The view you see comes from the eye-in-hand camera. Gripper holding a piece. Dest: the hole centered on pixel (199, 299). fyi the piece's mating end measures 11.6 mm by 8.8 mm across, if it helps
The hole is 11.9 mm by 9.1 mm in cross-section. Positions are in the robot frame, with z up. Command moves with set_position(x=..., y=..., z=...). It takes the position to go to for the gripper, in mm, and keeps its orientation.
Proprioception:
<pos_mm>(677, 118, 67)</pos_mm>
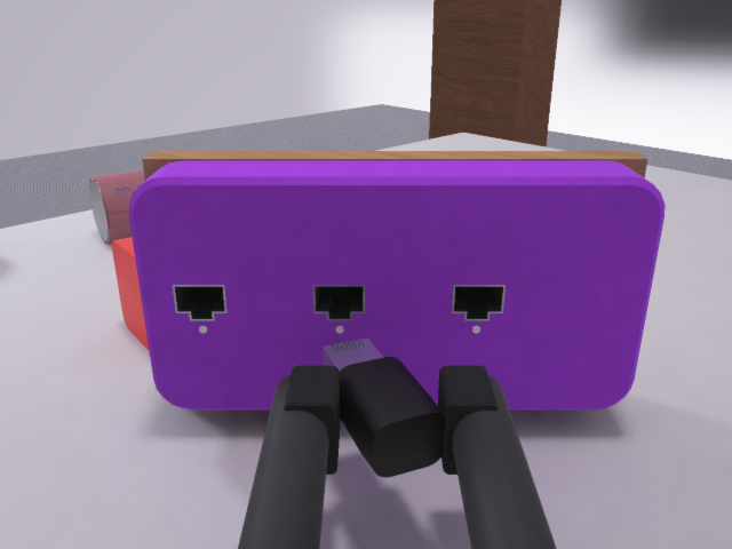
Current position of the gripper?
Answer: (677, 118, 67)
